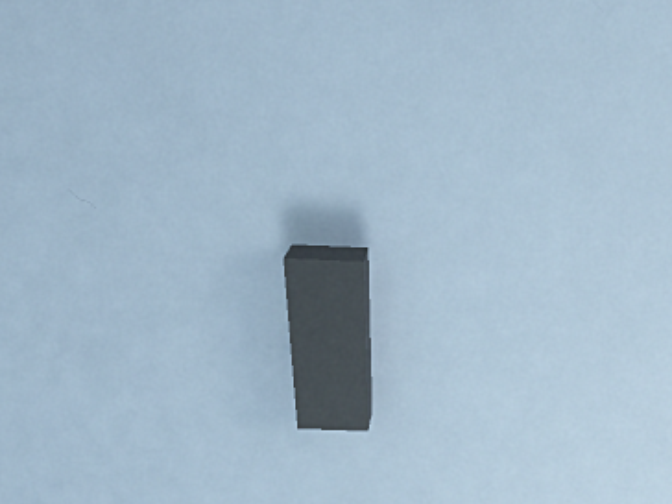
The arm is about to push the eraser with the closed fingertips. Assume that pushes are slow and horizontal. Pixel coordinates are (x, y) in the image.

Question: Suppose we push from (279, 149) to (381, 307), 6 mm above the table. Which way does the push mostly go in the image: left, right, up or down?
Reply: down

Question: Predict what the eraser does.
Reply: It slides, and turns clockwise by about 20° (seen from above).
